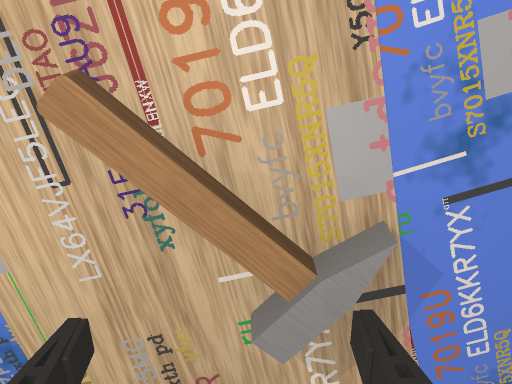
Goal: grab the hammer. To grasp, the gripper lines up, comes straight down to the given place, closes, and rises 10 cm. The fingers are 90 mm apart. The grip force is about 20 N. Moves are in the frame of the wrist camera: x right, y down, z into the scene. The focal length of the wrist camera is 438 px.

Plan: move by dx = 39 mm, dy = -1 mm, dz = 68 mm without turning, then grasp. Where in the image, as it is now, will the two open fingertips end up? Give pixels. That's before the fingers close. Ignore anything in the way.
(221, 289) and (399, 284)

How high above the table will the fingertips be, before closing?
16 mm

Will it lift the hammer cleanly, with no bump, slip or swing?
Yes.
